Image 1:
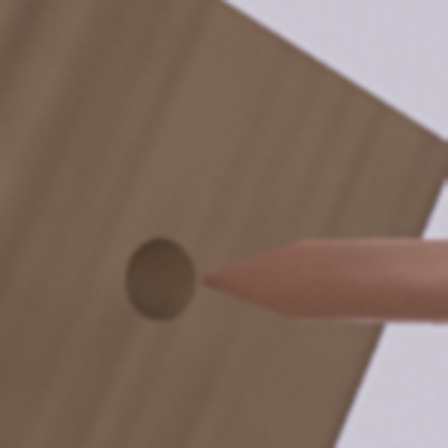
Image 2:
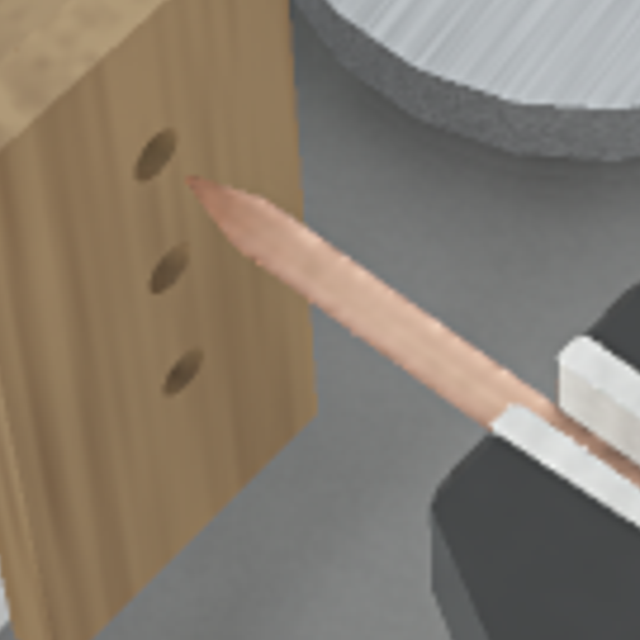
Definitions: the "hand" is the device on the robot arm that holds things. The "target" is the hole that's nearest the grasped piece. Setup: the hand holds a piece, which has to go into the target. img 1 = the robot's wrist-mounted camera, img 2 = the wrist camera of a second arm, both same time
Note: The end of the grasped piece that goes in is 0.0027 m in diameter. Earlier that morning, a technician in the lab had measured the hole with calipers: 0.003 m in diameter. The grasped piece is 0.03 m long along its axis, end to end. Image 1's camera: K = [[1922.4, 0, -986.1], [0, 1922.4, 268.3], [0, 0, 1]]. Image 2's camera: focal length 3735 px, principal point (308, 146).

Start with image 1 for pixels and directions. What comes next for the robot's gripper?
It's lined up and straight, so slide it straight in.

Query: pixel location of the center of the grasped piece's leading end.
(206, 280)

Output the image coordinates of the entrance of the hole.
(160, 279)

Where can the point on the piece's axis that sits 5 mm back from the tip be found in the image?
(330, 280)

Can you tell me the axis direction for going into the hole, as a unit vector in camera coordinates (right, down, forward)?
[-0.21, 0.00, 0.98]

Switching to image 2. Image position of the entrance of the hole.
(156, 155)

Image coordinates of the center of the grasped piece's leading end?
(187, 177)

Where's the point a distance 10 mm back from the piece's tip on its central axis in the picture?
(347, 292)

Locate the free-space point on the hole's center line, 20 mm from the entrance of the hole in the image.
(479, 387)

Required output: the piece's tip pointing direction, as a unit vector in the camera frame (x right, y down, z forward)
[-0.75, -0.53, 0.40]

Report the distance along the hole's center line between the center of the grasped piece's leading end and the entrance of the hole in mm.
2 mm

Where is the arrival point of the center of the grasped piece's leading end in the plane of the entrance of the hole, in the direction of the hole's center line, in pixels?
(156, 155)

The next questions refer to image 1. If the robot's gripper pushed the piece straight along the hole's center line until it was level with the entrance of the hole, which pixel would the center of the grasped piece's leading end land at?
(160, 279)
